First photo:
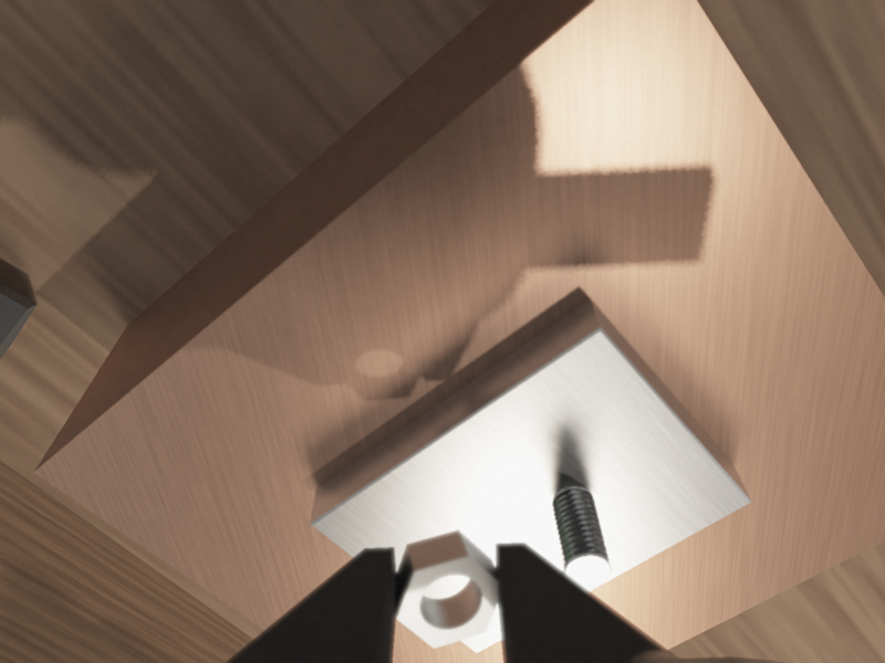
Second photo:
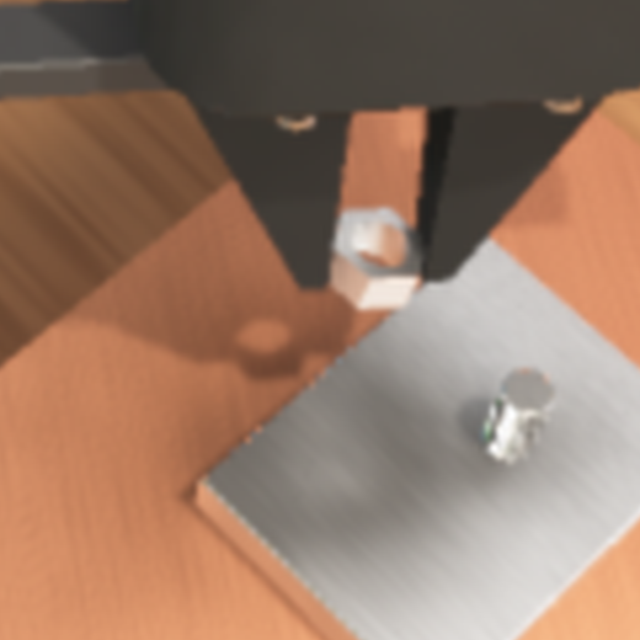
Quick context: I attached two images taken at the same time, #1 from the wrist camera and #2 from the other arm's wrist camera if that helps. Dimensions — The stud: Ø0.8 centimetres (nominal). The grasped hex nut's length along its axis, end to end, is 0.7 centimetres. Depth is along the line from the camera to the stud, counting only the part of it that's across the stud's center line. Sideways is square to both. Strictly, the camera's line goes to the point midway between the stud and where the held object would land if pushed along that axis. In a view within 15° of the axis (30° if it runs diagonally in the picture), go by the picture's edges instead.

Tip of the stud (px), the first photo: (587, 572)
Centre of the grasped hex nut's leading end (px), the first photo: (441, 572)
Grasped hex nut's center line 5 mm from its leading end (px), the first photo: (448, 594)
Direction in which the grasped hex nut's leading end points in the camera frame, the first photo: [-0.19, -0.33, 0.92]
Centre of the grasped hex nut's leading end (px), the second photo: (367, 273)
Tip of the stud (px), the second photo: (528, 391)
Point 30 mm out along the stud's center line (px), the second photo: (570, 299)
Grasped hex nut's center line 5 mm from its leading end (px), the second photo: (377, 251)
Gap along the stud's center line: 13 mm
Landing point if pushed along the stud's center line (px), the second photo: (356, 312)
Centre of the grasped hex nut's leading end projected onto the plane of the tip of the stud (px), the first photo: (440, 510)
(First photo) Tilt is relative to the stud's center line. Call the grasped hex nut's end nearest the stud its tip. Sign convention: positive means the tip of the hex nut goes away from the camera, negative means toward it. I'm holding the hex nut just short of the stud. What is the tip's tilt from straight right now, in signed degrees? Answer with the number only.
11
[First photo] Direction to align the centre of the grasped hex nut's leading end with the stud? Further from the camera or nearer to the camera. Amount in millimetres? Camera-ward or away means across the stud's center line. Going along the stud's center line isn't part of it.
17 mm further
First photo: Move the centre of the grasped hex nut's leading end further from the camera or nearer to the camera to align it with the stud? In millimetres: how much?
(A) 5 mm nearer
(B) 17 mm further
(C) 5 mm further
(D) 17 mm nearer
B
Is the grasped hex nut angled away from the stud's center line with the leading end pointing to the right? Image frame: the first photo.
No
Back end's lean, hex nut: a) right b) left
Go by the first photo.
a
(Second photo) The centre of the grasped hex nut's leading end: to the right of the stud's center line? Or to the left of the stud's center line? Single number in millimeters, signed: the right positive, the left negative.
-28
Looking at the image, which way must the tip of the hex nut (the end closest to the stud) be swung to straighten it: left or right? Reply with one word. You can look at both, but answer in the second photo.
right
